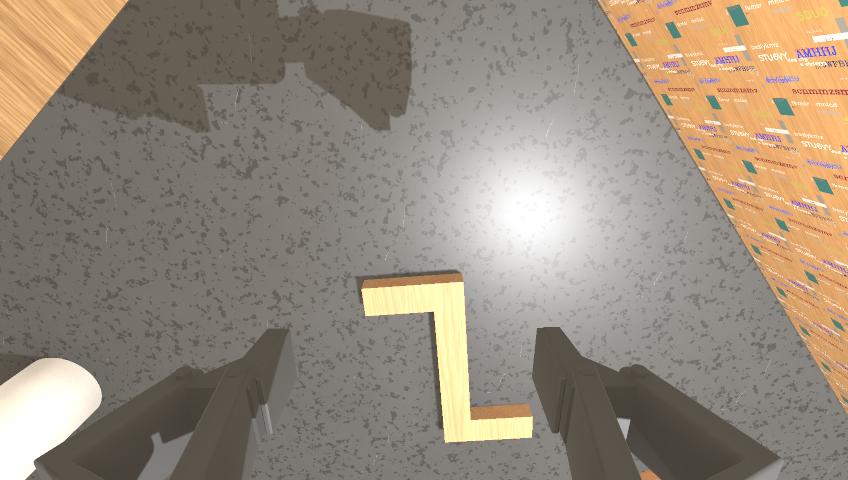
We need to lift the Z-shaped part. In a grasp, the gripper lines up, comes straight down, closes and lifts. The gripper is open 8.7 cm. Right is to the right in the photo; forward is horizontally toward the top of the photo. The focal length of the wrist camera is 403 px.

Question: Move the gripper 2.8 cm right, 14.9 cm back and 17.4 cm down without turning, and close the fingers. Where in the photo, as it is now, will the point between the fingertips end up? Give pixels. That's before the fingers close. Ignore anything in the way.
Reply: (452, 370)

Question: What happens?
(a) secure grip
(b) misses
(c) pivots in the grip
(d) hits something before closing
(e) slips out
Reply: a
